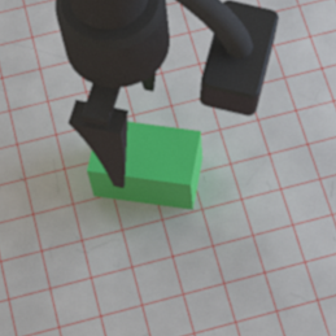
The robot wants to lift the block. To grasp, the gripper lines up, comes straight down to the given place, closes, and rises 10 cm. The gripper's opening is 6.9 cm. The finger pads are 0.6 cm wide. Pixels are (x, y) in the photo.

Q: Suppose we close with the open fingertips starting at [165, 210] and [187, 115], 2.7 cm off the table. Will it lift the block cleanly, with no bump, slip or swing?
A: Yes
